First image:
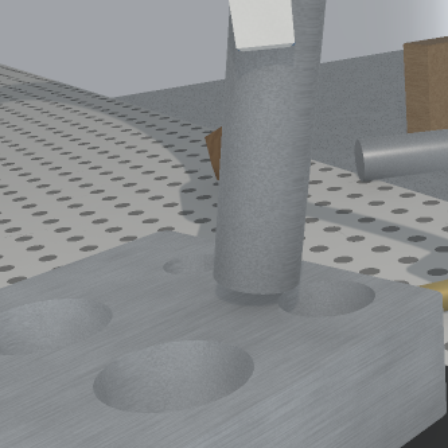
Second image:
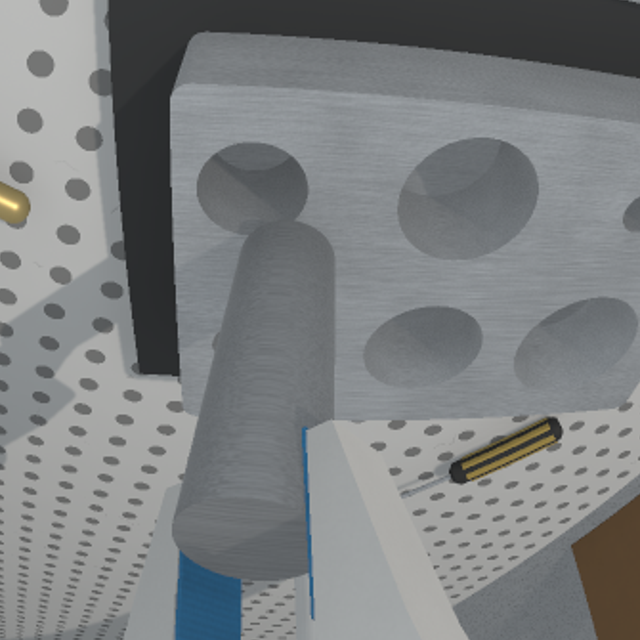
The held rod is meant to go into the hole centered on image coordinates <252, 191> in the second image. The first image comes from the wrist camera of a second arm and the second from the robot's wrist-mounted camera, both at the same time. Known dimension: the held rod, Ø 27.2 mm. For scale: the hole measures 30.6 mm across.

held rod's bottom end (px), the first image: [256, 277]
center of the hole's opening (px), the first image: [326, 297]
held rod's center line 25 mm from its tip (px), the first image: [262, 201]
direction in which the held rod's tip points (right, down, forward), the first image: [-0.10, 0.94, 0.34]
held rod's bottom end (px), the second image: [287, 262]
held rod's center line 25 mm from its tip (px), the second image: [280, 315]
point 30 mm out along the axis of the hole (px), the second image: [249, 261]
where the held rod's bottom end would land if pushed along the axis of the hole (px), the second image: [286, 247]
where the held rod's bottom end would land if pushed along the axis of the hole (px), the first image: [258, 297]
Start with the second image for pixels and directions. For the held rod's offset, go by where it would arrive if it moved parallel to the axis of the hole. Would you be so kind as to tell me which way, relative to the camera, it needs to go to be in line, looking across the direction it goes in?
Toward the camera
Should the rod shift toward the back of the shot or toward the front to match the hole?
Toward the front
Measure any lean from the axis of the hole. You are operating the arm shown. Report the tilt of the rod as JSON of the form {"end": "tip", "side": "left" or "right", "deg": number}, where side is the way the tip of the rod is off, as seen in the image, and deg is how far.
{"end": "tip", "side": "right", "deg": 5}
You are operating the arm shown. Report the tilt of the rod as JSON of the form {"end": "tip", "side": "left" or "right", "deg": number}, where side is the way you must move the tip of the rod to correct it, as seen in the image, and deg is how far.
{"end": "tip", "side": "left", "deg": 5}
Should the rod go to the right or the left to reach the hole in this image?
The left
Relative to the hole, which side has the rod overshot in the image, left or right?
Right
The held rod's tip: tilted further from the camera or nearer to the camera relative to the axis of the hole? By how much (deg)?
8° further
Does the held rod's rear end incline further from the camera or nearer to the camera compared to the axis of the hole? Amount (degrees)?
8° nearer
